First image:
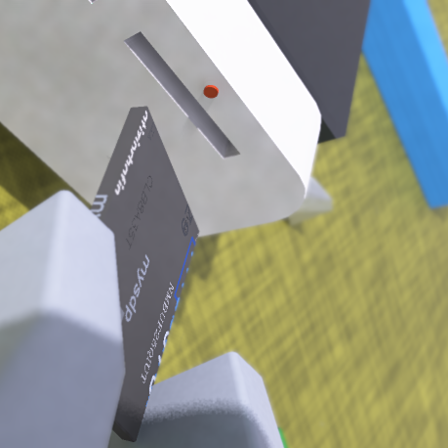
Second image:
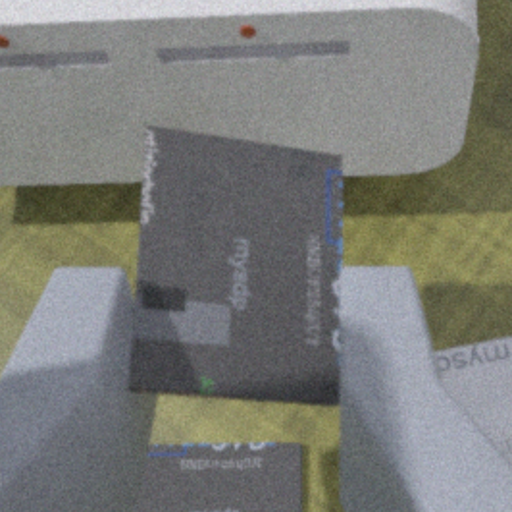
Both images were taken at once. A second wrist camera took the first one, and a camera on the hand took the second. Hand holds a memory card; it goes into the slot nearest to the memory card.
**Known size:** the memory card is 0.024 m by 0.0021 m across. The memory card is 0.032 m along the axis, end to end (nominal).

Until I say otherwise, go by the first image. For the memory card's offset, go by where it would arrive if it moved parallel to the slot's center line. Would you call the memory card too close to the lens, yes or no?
Yes
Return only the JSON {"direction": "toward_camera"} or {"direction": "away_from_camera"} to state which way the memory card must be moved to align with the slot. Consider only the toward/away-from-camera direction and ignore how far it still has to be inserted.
{"direction": "away_from_camera"}
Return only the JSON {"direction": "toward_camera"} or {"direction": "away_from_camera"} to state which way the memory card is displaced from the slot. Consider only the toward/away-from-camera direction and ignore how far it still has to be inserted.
{"direction": "toward_camera"}
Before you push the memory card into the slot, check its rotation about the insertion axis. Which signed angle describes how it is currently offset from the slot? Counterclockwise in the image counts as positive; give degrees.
-19°
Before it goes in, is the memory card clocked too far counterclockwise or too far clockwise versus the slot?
clockwise
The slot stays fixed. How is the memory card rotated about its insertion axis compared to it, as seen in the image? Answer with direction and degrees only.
clockwise 19 degrees
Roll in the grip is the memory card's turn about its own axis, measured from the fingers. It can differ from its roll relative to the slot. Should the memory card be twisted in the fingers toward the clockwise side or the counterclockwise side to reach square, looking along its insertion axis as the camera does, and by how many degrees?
the counterclockwise side, 17 degrees
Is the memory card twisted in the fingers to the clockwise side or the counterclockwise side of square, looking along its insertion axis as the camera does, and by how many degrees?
the clockwise side, 17 degrees
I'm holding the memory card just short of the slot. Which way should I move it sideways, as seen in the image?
Left.
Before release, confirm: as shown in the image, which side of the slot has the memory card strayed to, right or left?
Right
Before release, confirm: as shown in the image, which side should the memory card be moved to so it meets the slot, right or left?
Left
